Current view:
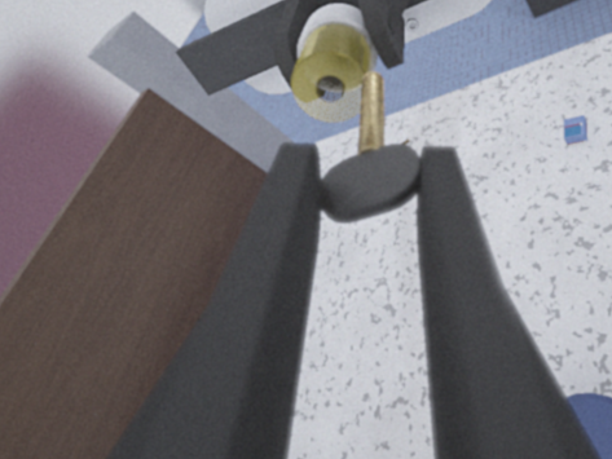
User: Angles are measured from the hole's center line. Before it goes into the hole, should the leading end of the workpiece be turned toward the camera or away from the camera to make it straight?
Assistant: away

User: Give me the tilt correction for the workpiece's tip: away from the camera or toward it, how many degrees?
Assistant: Away from the camera, 8°

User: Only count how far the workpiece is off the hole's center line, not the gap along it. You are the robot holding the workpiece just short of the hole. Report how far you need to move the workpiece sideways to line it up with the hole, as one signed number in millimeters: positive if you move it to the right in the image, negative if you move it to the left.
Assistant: -8.9 mm

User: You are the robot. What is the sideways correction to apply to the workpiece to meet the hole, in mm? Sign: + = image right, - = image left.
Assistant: -8.9 mm

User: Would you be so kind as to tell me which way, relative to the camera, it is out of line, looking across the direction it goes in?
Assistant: Toward the camera

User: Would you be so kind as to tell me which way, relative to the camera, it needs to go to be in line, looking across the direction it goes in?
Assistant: Away from the camera
